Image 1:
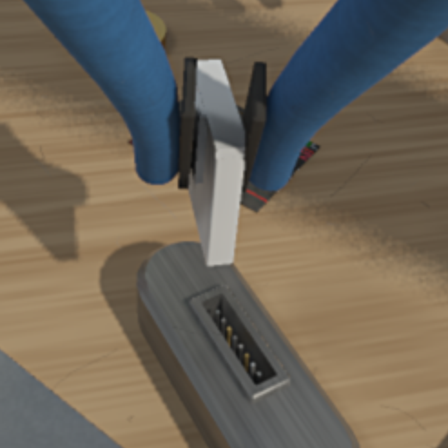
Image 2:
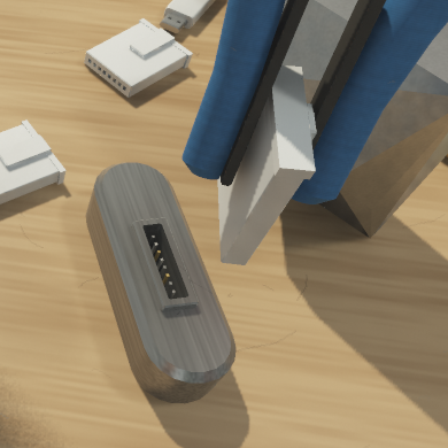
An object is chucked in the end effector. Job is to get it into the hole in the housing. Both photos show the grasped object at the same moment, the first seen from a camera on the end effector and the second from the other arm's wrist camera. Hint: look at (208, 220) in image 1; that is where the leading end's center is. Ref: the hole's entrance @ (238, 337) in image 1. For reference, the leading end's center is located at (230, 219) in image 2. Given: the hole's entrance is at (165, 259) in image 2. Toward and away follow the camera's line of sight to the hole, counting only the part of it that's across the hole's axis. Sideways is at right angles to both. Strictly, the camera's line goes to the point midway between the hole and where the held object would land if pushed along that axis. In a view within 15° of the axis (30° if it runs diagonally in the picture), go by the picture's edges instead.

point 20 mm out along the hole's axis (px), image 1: (243, 276)
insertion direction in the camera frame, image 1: [-0.09, 0.75, 0.65]
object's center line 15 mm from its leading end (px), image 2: (258, 171)
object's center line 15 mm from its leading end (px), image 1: (213, 162)
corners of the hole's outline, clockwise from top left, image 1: (200, 302), (222, 292), (278, 375), (255, 386)

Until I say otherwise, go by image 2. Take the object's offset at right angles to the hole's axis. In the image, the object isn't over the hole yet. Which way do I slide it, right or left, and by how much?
Left, 8.5 mm

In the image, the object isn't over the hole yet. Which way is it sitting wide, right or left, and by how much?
Right, 8.5 mm
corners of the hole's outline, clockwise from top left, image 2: (142, 225), (161, 223), (189, 296), (168, 299)
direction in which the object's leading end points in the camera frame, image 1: [-0.12, 0.77, 0.63]
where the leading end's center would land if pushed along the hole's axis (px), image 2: (187, 289)

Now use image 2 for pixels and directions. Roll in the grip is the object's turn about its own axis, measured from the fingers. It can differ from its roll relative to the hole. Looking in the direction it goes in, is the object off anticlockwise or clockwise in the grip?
anticlockwise

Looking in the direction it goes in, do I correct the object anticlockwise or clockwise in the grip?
clockwise
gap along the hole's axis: 0.0278 m

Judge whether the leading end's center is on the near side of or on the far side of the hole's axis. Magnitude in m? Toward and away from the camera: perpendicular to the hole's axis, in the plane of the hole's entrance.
0.0053 m to the near side

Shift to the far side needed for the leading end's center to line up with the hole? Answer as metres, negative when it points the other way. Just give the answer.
0.0053
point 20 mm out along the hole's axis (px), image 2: (190, 210)
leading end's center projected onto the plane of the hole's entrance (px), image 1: (204, 309)

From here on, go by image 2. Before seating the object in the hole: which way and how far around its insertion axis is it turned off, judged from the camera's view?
clockwise 18°

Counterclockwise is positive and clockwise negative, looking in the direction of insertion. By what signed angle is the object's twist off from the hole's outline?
-18°

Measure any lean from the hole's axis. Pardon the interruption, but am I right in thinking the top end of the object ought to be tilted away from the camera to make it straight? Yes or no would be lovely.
Yes

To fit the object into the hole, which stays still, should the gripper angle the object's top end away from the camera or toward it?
Angle the top end 2 degrees away from the camera.
